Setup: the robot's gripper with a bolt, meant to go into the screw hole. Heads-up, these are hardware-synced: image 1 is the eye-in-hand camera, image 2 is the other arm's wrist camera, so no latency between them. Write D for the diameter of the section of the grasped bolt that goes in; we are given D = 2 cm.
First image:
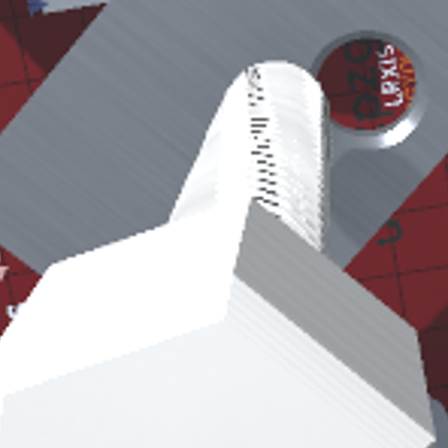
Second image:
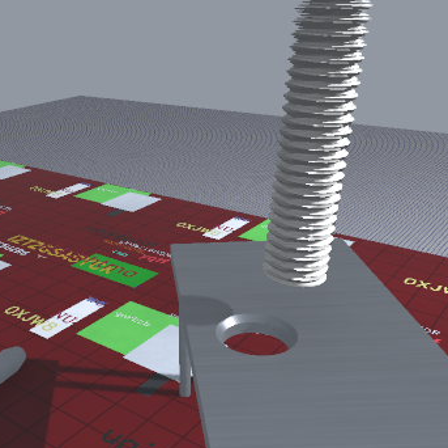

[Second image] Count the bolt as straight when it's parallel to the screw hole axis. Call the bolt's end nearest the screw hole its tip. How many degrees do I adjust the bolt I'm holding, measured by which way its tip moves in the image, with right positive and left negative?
4°
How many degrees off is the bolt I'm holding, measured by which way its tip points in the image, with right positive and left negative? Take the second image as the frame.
-4°
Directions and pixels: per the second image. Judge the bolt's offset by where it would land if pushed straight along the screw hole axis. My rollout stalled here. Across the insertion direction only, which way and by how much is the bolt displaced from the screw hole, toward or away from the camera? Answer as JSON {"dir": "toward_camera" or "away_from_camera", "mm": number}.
{"dir": "away_from_camera", "mm": 14}
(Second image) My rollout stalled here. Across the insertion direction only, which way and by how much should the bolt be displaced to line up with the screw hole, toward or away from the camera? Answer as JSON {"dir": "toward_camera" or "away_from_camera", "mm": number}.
{"dir": "toward_camera", "mm": 14}
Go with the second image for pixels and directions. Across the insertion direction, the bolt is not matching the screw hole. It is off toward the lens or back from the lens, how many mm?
Back from the lens, 14 mm.
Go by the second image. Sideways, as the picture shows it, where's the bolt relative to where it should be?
Too far right
